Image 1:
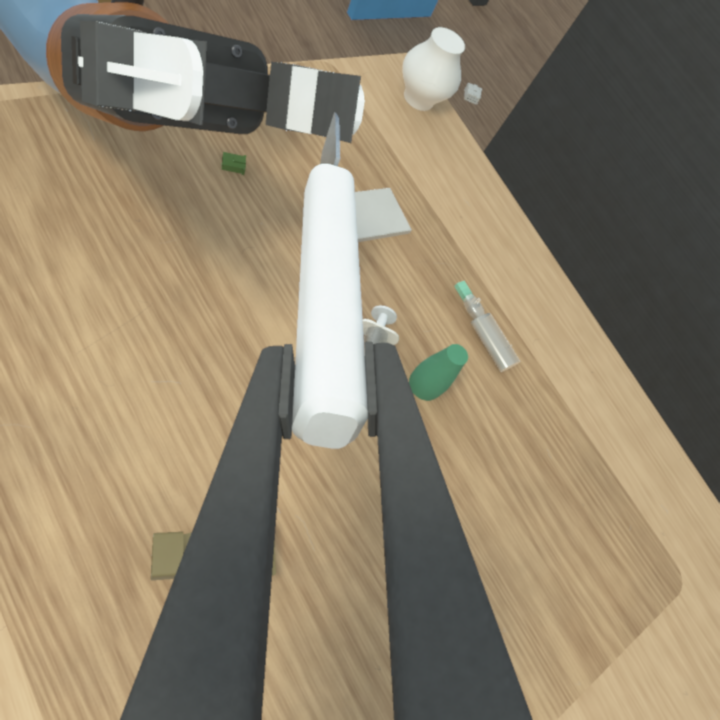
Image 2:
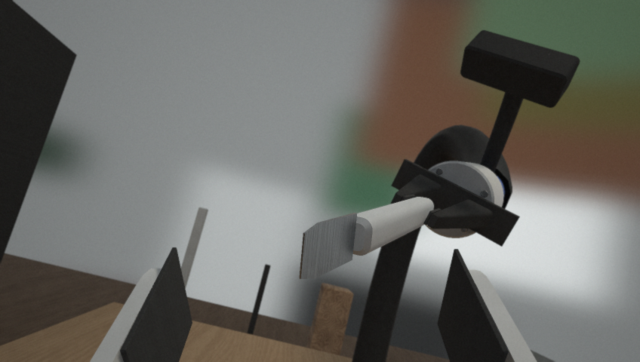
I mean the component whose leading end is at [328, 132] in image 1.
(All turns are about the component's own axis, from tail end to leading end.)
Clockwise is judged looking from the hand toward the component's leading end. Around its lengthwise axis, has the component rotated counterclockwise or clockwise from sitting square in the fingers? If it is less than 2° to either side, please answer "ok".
Clockwise
